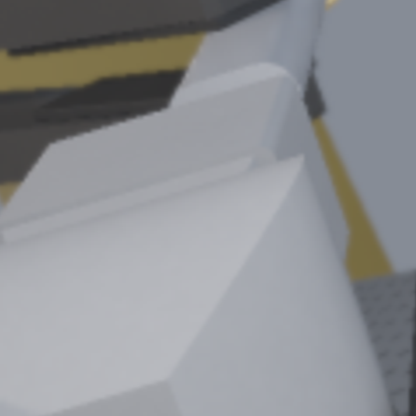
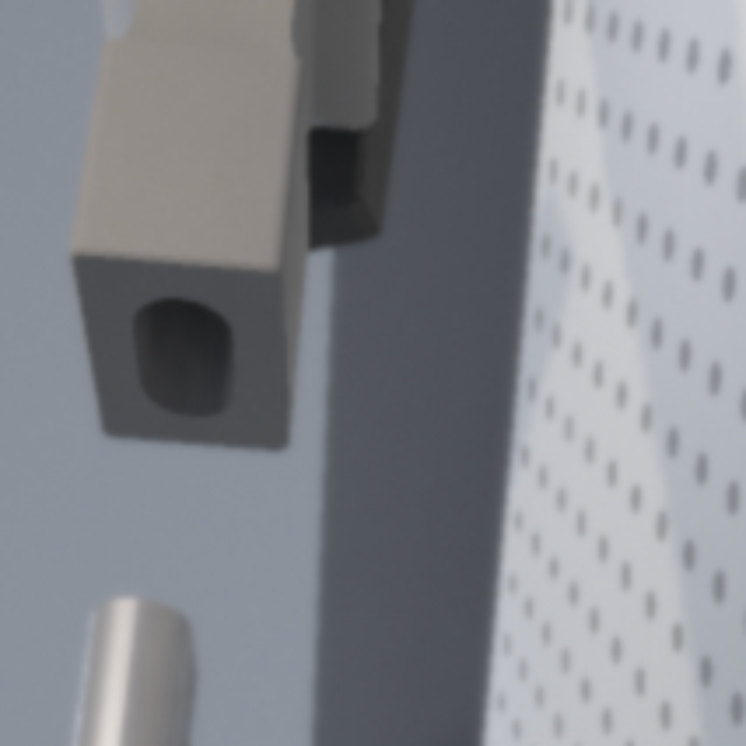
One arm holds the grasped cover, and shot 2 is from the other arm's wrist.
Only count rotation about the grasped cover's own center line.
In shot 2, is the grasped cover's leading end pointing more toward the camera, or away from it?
Toward

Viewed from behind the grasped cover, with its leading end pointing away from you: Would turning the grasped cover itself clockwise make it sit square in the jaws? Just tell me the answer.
Yes
